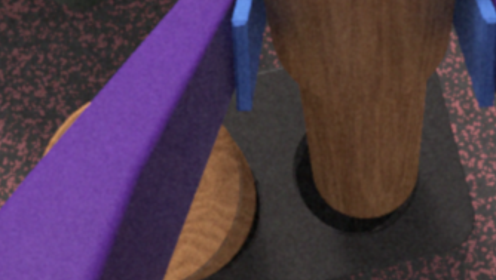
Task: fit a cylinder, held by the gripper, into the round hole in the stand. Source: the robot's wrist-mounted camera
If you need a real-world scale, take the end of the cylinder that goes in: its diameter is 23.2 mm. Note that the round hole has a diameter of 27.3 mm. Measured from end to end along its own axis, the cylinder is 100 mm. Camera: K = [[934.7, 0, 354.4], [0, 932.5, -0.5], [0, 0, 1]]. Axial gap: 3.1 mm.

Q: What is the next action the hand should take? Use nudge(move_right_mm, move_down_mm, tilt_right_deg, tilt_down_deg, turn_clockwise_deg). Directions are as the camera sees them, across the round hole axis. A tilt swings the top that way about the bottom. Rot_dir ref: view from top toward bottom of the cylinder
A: nudge(-1.9, 0.0, 4, 17, 0)
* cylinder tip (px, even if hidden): (365, 169)
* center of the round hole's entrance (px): (356, 170)
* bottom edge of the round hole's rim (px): (356, 232)
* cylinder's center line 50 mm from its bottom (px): (362, 65)
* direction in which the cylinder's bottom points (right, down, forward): [0.02, 0.52, 0.85]
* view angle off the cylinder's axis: 21.2°
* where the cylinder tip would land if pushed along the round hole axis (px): (364, 170)
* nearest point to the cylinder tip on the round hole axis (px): (356, 169)
